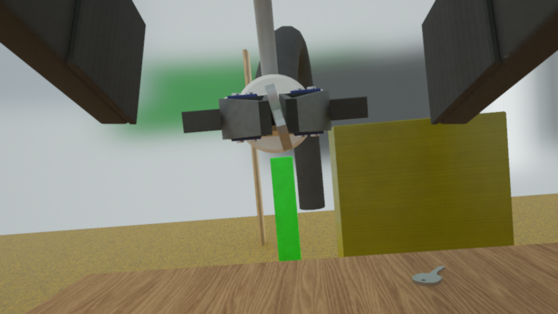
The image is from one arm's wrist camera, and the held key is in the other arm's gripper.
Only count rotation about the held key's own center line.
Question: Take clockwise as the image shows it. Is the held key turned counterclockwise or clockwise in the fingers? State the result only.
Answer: counterclockwise
